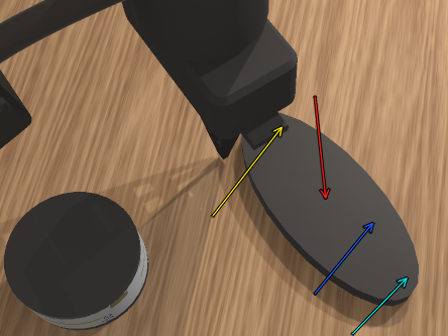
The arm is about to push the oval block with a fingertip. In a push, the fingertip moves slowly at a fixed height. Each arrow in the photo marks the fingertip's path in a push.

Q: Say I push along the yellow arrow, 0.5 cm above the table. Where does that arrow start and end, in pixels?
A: From (212, 215) to (281, 127)

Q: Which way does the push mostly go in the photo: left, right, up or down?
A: up

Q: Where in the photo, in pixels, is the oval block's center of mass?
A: (326, 204)

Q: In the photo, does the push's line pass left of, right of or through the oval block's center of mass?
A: Left of it

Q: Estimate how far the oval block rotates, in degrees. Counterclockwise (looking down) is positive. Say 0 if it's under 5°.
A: -24
